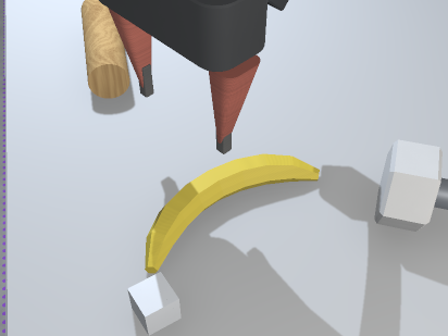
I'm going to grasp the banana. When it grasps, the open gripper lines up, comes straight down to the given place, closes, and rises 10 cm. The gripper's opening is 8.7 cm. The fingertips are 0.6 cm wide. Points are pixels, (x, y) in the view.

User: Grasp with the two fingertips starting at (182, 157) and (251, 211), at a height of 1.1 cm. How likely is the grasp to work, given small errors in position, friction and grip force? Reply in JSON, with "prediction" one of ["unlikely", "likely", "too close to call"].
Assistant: {"prediction": "too close to call"}
